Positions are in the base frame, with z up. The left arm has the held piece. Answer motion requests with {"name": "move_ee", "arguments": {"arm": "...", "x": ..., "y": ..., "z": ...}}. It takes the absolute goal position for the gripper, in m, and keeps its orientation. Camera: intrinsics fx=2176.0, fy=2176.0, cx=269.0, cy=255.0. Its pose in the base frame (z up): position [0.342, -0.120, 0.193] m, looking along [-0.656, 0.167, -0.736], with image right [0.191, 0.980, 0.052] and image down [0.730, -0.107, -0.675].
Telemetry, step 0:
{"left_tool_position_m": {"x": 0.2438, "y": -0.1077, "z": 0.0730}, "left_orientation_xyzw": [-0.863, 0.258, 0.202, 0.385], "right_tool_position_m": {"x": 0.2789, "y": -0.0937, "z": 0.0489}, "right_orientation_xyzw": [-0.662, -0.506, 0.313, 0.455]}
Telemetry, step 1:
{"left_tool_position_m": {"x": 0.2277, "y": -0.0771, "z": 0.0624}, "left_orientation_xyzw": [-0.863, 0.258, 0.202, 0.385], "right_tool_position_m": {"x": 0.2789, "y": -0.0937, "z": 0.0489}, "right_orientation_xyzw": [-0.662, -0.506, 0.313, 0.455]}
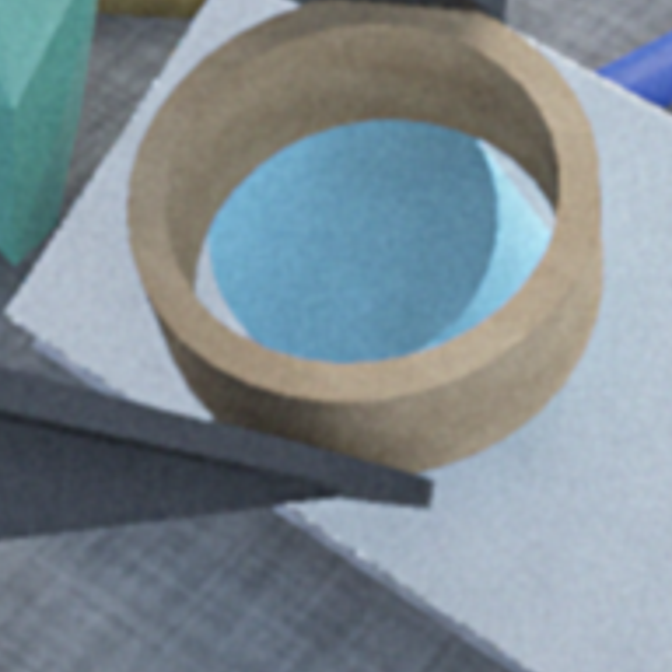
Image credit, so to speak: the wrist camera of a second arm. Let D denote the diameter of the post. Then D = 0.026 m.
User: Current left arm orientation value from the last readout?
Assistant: [-0.863, 0.258, 0.202, 0.385]

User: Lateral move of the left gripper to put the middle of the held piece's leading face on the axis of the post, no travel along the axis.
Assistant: {"name": "move_ee", "arguments": {"arm": "left", "x": 0.2209, "y": -0.0797, "z": 0.0641}}
